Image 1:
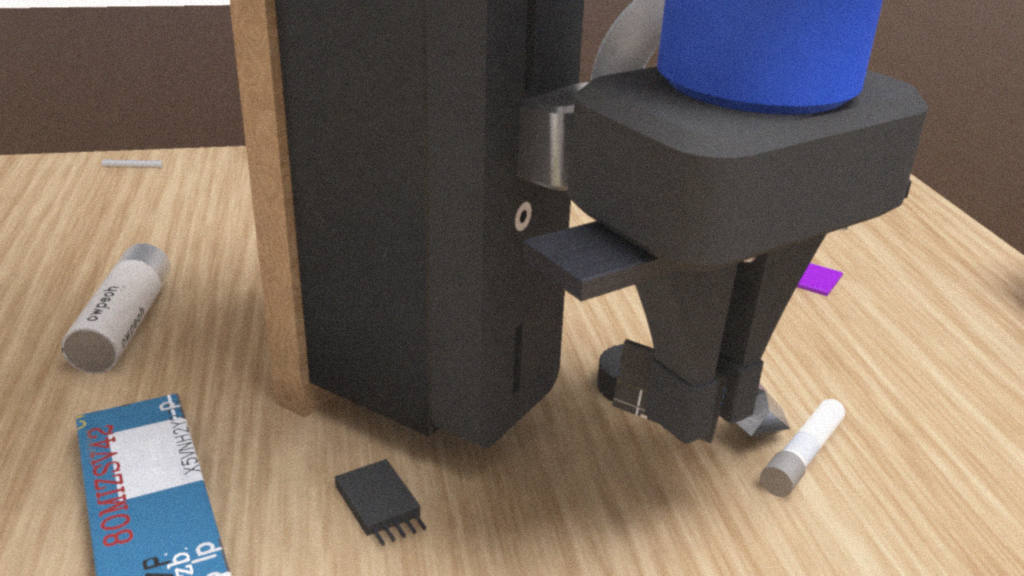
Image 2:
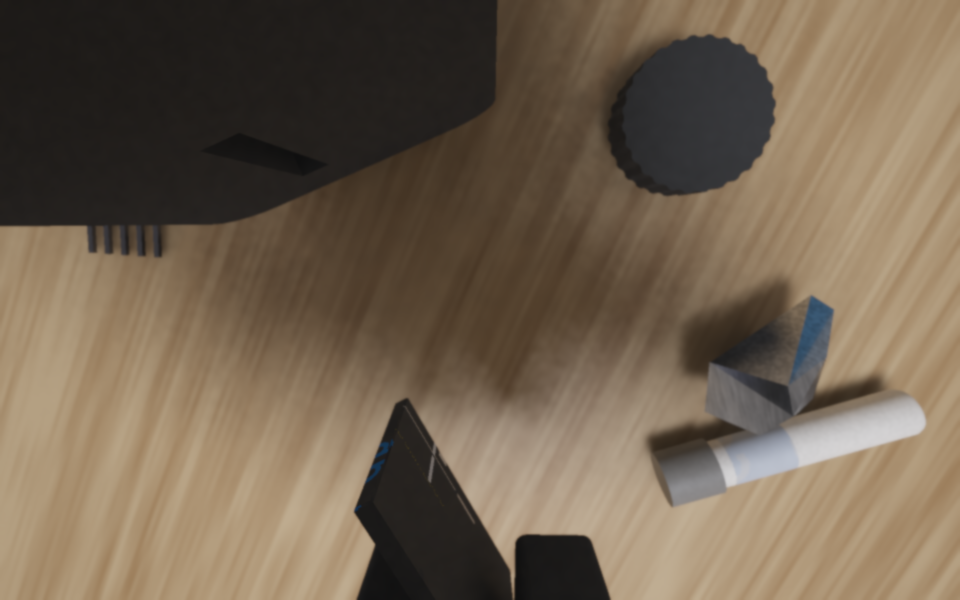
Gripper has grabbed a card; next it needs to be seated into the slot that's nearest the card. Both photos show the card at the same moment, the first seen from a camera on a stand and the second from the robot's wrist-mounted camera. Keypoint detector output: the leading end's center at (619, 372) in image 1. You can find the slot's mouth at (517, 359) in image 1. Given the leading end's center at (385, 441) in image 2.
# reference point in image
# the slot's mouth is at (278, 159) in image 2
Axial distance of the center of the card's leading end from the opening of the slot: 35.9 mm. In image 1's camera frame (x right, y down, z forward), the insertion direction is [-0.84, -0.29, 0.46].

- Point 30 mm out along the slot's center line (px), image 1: (598, 391)
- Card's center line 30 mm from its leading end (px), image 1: (713, 407)
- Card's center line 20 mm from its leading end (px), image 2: (466, 573)
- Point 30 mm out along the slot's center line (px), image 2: (377, 375)
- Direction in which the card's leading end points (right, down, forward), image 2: [-0.47, -0.87, -0.18]
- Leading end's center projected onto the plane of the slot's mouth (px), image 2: (247, 146)
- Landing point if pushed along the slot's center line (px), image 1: (519, 335)
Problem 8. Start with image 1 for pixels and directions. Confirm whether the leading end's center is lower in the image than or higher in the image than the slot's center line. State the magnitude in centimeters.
Higher, 0.7 cm
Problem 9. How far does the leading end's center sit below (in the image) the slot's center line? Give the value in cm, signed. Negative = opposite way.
-0.7
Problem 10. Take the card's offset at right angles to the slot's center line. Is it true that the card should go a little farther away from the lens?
Yes
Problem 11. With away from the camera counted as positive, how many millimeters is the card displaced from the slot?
-5 mm
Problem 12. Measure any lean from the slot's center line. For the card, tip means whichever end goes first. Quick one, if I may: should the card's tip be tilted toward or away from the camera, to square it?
Away
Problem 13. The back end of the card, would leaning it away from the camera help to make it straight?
No
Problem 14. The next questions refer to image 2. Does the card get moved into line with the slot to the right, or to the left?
right
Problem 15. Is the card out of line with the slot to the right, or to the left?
left
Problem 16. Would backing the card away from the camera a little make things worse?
No
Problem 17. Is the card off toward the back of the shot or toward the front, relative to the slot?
Toward the front
